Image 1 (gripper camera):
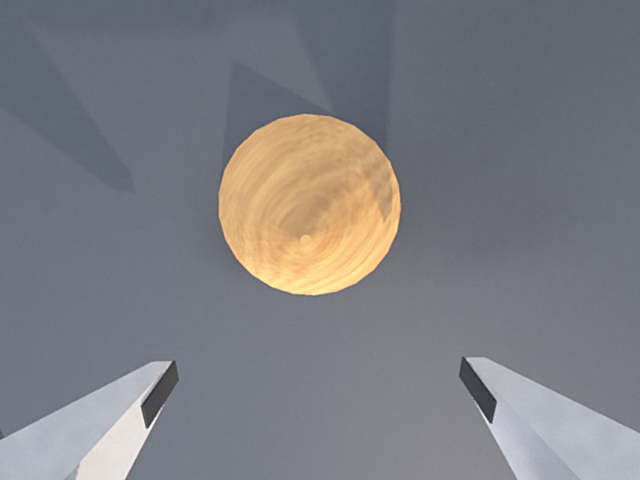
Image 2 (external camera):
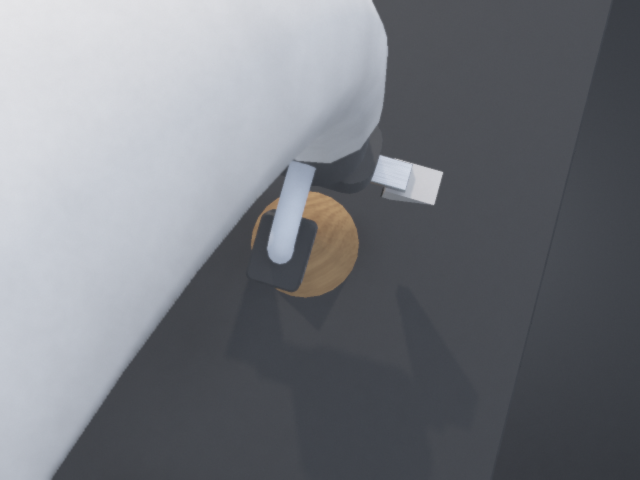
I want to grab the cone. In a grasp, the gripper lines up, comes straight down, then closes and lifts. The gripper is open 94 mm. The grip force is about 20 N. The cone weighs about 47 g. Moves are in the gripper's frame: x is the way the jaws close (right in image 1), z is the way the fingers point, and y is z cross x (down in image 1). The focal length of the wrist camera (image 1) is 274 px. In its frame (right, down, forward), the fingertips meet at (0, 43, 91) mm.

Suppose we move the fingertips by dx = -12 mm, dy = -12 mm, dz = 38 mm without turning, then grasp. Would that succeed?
No.

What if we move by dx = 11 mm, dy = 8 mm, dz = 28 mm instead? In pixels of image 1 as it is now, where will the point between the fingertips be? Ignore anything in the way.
(344, 336)
